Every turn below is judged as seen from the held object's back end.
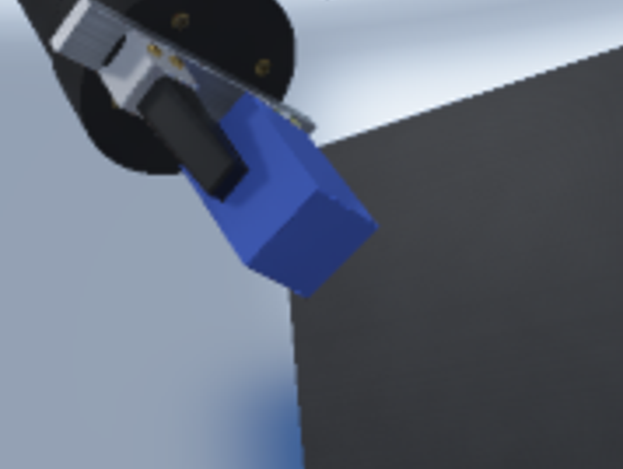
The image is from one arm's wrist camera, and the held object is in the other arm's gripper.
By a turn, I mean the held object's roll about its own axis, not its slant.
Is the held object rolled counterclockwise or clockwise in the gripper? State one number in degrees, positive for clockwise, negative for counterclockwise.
-5
